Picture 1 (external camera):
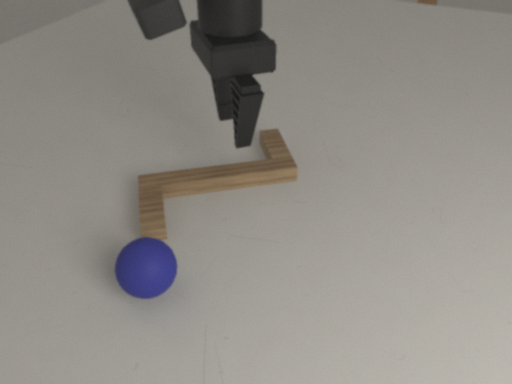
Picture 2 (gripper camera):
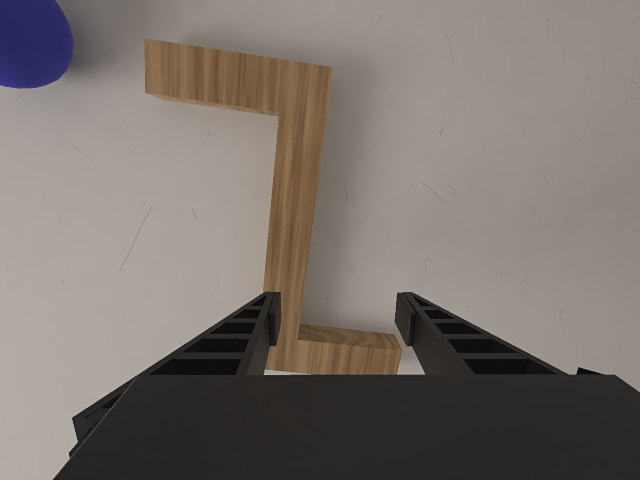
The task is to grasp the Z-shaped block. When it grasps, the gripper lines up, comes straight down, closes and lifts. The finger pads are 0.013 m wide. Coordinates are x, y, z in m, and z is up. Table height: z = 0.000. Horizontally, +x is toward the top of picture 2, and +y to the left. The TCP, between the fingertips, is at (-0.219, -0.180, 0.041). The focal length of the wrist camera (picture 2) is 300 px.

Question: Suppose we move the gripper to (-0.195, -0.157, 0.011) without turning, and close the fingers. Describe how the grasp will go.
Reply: It's held firmly, and lifts cleanly.

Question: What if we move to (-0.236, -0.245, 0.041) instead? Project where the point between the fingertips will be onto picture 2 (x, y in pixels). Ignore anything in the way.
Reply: (492, 341)

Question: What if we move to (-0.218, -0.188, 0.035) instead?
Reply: (357, 295)

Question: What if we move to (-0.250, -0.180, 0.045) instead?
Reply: (338, 378)

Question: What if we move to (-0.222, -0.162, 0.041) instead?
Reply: (295, 312)

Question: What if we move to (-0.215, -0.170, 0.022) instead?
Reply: (315, 279)

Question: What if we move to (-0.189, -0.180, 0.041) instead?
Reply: (339, 234)
